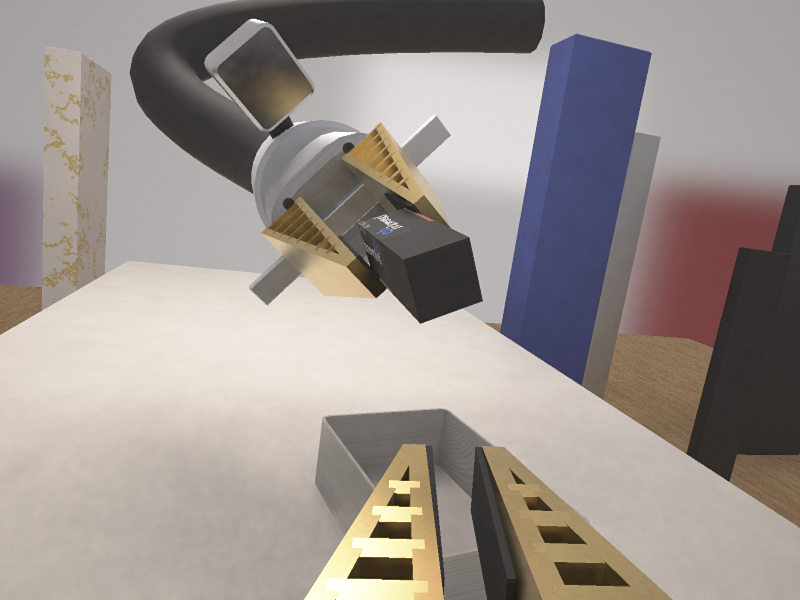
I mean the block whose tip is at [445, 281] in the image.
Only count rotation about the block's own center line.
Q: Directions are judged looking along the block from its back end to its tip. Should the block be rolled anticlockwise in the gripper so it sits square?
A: No
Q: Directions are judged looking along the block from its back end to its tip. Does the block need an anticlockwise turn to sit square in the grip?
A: No
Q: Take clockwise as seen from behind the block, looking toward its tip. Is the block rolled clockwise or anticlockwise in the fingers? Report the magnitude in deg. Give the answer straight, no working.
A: 25 degrees anticlockwise
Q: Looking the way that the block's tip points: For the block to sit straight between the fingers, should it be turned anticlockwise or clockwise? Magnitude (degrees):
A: 25 degrees clockwise
